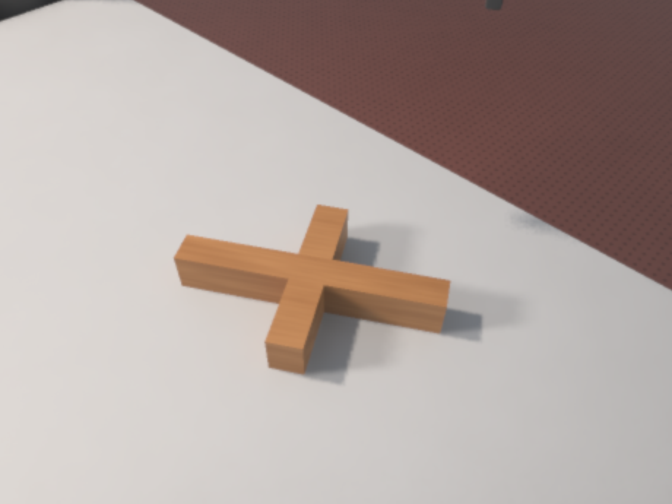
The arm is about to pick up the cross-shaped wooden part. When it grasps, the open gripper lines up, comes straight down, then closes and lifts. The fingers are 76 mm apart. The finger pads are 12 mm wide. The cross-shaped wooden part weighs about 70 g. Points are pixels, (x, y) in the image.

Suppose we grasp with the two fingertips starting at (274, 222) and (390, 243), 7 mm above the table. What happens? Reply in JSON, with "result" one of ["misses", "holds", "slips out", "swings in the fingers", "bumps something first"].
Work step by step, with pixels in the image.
Way in: clear.
The fingers overlap it by 17 mm from their tips.
Width at the pads: 19 mm
Once gripped, the pads press on it head-on.
Weight: about 70 g
Center of mass: (311, 283), 51 mm horizontally from the middle of where it's gripped
The pads can hold that.
Answer: {"result": "holds"}
